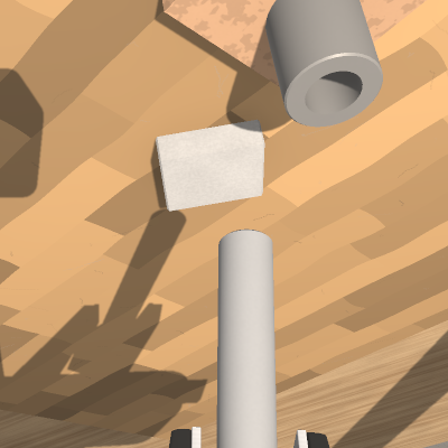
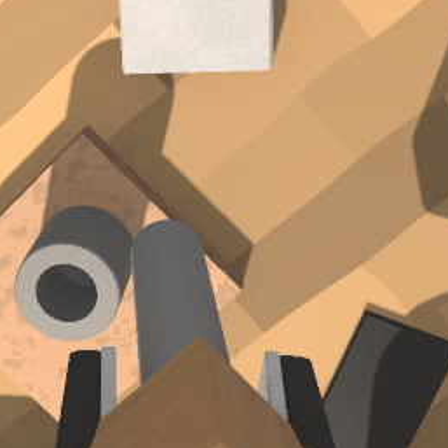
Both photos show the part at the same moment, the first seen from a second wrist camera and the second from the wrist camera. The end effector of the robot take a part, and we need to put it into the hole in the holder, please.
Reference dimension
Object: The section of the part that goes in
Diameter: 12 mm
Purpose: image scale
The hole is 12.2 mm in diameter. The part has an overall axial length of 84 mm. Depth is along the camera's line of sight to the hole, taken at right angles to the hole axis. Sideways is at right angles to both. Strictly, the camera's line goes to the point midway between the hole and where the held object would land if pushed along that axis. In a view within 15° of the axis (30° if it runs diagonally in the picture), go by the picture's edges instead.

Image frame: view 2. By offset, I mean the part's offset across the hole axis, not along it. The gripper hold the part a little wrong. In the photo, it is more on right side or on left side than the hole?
Right side
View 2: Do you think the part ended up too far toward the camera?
Yes
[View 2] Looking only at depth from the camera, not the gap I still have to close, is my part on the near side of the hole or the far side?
It's on the near side.
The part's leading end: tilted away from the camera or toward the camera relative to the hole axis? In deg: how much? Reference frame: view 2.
away, 4°
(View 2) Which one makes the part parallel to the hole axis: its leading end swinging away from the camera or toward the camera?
toward
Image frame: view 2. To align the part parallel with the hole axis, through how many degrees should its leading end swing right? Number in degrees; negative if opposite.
9
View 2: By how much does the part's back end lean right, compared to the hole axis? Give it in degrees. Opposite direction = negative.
9
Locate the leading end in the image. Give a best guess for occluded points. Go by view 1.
(245, 242)
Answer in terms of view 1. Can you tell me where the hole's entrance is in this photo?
(333, 93)
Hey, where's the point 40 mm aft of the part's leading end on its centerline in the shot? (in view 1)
(246, 413)
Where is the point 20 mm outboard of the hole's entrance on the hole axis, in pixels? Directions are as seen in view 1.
(355, 170)
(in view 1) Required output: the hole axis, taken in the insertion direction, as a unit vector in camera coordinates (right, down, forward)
[-0.14, -0.92, 0.37]
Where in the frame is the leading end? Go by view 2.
(166, 252)
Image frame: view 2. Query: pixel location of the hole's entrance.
(66, 293)
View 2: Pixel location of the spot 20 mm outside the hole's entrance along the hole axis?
(44, 337)
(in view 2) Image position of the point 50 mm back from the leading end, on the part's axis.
(188, 393)
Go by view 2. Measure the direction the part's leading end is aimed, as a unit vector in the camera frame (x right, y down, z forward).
[0.01, -0.37, 0.93]
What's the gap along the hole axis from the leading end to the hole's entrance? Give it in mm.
21.9 mm
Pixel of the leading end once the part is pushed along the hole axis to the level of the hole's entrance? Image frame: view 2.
(180, 209)
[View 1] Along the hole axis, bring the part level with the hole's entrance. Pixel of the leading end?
(229, 162)
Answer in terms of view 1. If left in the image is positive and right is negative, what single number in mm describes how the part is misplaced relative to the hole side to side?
+25.5 mm
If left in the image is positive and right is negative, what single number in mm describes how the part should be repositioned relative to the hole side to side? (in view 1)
-25.5 mm
